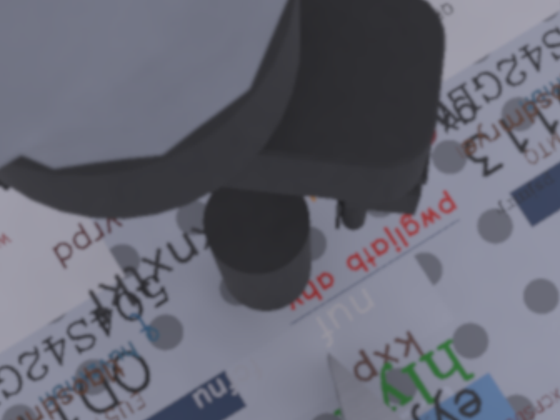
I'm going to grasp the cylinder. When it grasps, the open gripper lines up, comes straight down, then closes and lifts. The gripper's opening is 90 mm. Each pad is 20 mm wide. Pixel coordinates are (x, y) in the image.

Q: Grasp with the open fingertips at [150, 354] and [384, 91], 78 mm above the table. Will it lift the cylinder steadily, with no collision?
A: No.
